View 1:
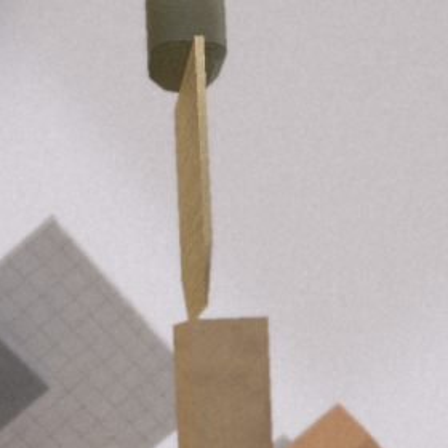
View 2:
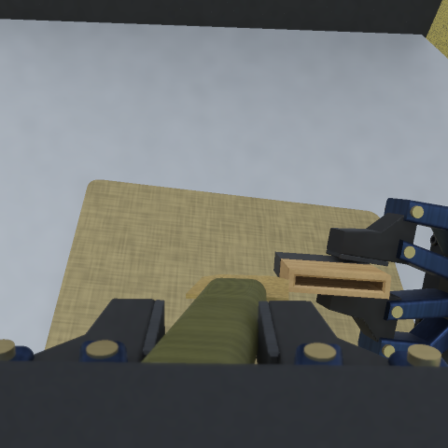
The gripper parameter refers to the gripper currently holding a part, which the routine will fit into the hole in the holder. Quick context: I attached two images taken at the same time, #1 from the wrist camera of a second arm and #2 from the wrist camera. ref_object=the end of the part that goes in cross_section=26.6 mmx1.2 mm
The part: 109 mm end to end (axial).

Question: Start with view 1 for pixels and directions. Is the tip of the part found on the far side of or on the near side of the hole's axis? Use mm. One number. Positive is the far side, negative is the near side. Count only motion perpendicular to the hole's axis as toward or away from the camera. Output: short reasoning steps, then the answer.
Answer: View 1: tip at (197, 316), hole at (213, 321)
View 2: tip at (247, 276), hole at (339, 283)
Let g be the gap along the axis, d the offset away from view 1's camera, and s the offset to the right in view 1
s ≈ -1.9 mm
In view 1 it looks 0.8 mm out along the axis: 1.0 g - 0.02 d = 0.8
In view 2 it looks -23.3 mm out along the axis: 0.29 g - 0.82 d - 0.49 s = -23.3
Solving: g = 1.4 mm, d = 30.0 mm
So: +30.0
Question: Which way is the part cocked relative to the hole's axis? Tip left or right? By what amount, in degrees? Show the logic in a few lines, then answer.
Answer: Tip at (197, 316)
30 mm back along its center line: (188, 115)
If it were straight, that would be at (189, 106)
The difference has a component of 0.9 px left
At about 6.87 px/mm, that's 0.9 / 6.87 = 0.1 mm
Its tail end leans asin(0.1 / 30) = 0° that way
So: 0 degrees
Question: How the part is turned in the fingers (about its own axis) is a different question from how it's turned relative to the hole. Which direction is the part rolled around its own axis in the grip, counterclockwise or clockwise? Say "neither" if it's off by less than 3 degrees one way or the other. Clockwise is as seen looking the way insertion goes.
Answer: neither
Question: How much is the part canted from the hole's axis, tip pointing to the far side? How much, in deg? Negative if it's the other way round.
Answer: -8
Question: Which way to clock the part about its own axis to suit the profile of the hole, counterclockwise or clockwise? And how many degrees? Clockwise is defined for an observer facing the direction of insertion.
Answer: clockwise, 3 degrees
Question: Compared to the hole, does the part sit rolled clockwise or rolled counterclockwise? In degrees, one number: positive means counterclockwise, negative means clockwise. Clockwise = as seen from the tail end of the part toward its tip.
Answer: +3
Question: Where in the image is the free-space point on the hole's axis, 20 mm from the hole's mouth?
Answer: (206, 143)
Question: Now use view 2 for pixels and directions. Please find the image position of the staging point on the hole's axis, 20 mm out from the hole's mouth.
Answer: (355, 297)
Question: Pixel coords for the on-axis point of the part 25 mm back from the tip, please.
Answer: (240, 290)
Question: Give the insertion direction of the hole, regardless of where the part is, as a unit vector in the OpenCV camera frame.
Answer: [0.01, -0.08, 1.00]
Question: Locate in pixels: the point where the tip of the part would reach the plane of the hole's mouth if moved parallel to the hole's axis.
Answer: (247, 275)
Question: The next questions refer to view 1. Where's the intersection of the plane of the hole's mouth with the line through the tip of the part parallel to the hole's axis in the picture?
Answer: (198, 325)
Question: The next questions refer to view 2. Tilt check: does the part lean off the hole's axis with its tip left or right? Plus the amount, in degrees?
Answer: right, 8 degrees
